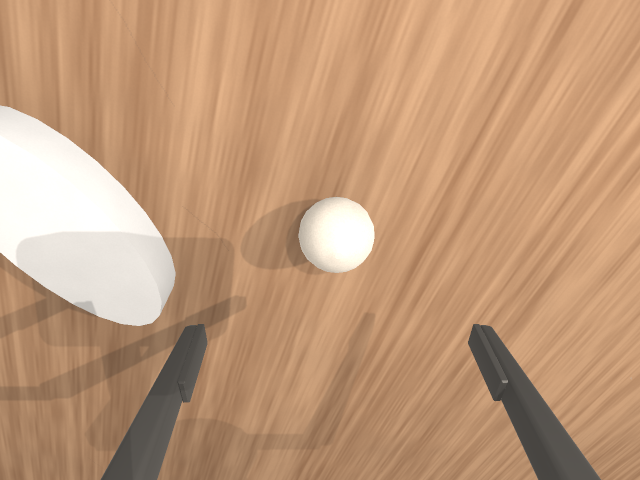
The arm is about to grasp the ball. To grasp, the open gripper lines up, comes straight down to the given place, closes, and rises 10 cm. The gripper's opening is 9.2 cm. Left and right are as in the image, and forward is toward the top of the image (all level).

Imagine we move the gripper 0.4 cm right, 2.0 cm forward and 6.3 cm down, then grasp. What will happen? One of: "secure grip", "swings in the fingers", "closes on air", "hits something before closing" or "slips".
slips

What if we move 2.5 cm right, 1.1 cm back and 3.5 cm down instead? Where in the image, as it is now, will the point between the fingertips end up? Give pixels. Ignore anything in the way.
[389, 291]

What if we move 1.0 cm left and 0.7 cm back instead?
[310, 348]

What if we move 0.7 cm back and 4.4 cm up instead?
[348, 473]

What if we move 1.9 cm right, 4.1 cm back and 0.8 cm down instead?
[380, 389]
